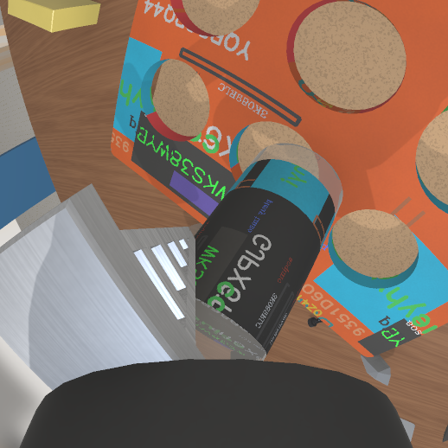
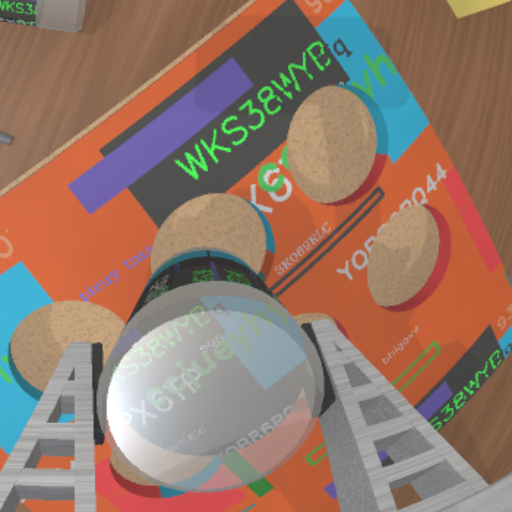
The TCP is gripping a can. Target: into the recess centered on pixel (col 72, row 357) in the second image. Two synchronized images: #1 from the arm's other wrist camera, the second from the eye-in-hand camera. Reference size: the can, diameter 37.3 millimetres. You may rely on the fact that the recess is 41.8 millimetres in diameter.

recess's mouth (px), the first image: (372,252)
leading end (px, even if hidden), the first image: (298,180)
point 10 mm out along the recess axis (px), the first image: (368,266)
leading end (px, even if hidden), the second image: (202,303)
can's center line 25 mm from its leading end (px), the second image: (204,323)
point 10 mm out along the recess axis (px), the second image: (72,371)
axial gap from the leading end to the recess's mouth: 7.1 mm
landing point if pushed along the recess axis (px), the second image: (197,296)
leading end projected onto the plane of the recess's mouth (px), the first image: (304,174)
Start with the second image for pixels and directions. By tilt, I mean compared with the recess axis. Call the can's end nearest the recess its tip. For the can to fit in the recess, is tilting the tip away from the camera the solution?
No
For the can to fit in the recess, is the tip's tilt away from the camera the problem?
Yes
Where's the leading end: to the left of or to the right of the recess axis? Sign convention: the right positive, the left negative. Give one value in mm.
+44.1
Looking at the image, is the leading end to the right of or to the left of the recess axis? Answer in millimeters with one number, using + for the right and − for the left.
+44.1
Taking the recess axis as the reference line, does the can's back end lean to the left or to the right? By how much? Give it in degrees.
10° left
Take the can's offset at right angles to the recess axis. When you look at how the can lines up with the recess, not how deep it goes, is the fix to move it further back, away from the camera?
Yes
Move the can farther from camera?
Yes
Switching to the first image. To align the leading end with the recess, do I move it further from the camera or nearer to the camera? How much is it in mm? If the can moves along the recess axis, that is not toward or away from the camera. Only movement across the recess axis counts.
19.8 mm further
